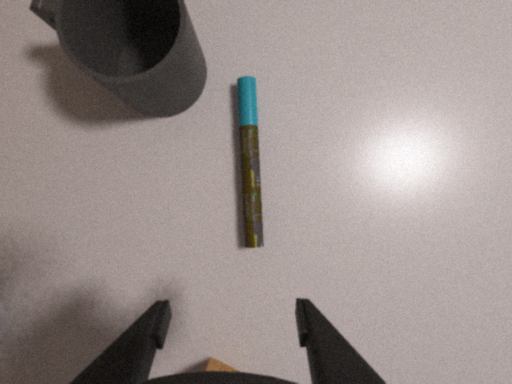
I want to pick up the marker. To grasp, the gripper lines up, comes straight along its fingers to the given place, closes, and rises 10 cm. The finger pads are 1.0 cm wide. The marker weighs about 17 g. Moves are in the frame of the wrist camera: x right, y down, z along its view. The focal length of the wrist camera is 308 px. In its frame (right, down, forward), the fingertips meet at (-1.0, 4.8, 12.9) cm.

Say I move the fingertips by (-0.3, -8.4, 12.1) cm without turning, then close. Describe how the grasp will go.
It slips out as the fingers close.

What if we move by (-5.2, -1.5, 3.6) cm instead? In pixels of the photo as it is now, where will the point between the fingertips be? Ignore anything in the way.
(140, 253)

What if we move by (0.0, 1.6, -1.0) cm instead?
(231, 357)
